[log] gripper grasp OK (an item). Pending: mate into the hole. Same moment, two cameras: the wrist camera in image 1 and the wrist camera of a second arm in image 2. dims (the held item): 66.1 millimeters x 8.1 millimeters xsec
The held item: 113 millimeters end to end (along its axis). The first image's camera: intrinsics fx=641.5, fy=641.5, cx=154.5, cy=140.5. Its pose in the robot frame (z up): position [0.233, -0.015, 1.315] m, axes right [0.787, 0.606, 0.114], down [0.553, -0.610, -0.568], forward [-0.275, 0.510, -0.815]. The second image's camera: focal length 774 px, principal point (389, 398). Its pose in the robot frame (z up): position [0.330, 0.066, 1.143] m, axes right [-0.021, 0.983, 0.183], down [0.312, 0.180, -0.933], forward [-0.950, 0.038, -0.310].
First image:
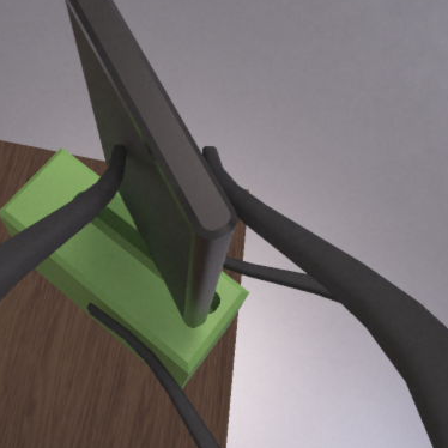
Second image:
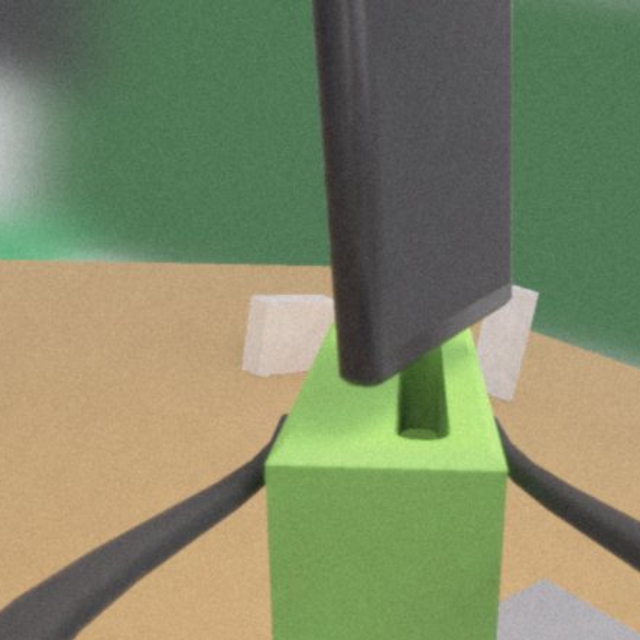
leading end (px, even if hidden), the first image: (155, 240)
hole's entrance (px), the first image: (143, 249)
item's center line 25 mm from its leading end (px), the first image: (153, 219)
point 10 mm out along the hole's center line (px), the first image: (143, 241)
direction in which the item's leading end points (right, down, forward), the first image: [0.03, 0.41, 0.91]
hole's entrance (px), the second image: (421, 376)
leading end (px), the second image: (440, 336)
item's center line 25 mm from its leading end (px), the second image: (436, 198)
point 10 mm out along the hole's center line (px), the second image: (423, 325)
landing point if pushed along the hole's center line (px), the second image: (439, 380)
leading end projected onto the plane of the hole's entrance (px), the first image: (154, 247)
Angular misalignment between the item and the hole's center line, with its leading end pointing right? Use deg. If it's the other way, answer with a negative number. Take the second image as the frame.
4
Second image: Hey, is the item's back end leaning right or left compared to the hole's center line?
left
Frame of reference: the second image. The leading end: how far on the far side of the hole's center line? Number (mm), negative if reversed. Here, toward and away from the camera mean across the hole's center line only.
-2.5
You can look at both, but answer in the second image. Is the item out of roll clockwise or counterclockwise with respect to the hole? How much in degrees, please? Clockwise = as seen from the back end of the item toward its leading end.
24 degrees clockwise
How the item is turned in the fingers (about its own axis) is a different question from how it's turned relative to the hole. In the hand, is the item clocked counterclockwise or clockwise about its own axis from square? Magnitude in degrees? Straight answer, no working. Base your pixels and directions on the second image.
28 degrees counterclockwise
